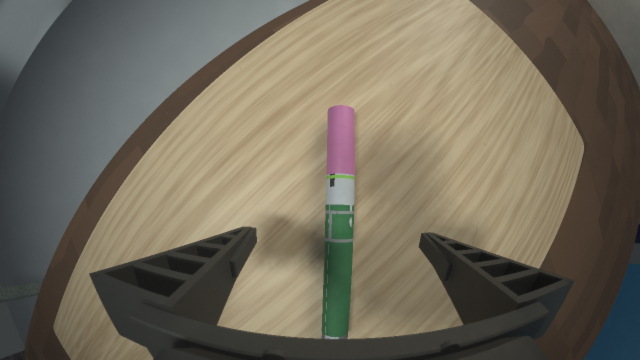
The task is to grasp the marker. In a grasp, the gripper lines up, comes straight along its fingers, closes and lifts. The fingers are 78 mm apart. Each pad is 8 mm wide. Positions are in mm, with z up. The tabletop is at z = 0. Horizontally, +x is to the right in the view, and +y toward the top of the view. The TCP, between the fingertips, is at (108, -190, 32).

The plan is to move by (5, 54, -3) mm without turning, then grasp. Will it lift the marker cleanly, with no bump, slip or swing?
No.

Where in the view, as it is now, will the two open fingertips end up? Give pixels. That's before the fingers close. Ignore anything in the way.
(272, 124) and (421, 133)

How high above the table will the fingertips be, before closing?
29 mm

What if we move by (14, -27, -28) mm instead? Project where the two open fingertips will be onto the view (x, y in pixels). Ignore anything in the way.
(293, 275) and (420, 275)

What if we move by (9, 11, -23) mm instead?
(283, 212) and (417, 216)

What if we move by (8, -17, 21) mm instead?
(264, 283) and (454, 281)
